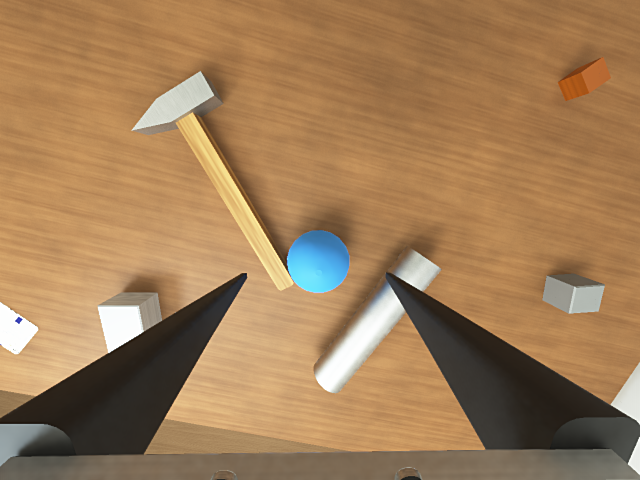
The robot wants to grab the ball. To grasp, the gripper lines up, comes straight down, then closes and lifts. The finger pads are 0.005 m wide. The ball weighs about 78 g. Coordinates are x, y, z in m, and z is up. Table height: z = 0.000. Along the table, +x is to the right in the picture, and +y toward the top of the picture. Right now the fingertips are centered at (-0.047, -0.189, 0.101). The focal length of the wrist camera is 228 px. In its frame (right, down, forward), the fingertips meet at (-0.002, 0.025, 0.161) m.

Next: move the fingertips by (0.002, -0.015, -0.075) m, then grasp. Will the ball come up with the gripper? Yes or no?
Yes
